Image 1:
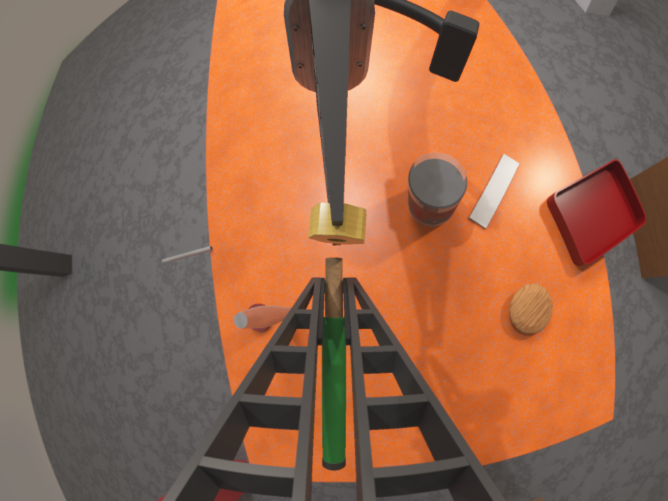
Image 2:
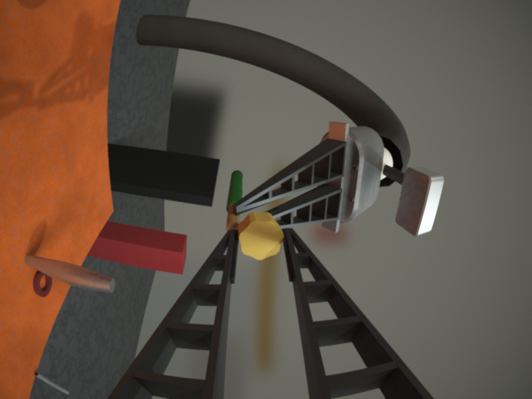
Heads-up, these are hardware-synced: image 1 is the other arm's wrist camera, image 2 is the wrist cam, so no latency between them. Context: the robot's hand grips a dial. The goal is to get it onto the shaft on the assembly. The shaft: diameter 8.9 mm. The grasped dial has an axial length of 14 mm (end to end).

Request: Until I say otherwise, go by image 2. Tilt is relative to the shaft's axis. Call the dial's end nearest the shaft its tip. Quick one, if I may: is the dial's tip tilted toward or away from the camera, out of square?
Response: Away
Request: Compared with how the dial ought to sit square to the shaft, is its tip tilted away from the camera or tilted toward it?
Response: Away from the camera
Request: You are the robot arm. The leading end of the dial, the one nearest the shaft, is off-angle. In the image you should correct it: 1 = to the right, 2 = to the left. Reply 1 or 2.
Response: 1
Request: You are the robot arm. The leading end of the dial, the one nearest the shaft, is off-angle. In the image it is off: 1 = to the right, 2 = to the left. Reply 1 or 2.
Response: 2
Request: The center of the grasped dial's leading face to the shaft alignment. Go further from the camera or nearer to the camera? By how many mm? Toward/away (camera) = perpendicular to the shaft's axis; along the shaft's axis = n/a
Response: 1.9 mm further
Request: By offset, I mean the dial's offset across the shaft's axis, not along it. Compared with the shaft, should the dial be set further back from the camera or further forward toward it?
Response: Further back
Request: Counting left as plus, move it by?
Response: 16.7 mm
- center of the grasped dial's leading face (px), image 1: [336, 240]
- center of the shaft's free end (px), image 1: [334, 258]
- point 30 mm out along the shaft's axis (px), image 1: [334, 202]
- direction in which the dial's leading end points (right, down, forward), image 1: [-0.09, 0.99, -0.11]
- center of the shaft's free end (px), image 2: [232, 228]
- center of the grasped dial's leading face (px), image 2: [258, 230]
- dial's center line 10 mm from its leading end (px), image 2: [260, 237]
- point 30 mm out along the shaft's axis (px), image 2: [230, 255]
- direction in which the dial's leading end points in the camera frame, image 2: [-0.15, -0.31, 0.94]
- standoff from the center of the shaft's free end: 6.0 mm
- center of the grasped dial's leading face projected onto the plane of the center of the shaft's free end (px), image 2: [258, 225]
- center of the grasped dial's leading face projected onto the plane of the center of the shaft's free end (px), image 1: [336, 253]
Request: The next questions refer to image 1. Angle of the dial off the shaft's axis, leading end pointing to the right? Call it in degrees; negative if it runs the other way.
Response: -5
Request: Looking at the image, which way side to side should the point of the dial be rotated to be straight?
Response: Right
